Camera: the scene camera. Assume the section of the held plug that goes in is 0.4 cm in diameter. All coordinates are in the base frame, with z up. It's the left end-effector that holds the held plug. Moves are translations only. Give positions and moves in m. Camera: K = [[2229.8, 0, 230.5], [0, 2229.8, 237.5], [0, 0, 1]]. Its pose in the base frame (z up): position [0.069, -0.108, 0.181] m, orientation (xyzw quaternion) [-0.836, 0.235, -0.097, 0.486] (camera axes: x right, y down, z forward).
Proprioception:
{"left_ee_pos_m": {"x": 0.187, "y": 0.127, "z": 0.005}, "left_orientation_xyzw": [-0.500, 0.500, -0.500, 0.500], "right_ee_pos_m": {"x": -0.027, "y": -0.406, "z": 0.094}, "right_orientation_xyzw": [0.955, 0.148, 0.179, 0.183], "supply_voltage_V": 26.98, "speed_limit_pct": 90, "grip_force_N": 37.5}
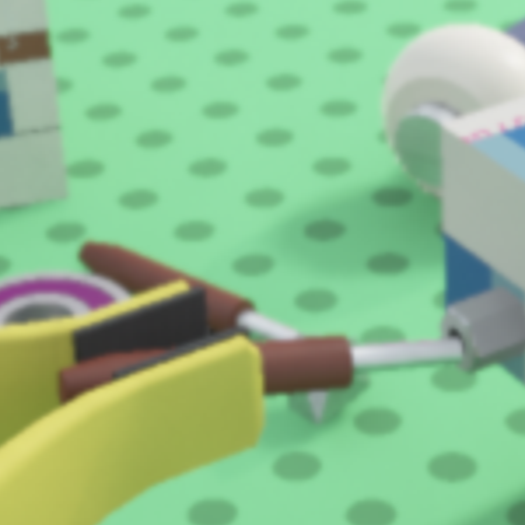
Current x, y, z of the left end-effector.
{"x": 0.187, "y": 0.127, "z": 0.005}

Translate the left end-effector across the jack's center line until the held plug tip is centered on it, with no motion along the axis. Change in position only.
{"x": 0.000, "y": 0.002, "z": 0.000}

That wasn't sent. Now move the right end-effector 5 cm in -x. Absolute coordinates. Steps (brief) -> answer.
Now at {"x": -0.027, "y": -0.406, "z": 0.094}
Move by {"x": -0.050, "y": 0.000, "z": 0.000}
x: -0.027 - 0.050 = -0.077
y: -0.406 + 0.000 = -0.406
z: 0.094 + 0.000 = 0.094
Answer: {"x": -0.077, "y": -0.406, "z": 0.094}

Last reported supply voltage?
26.98 V
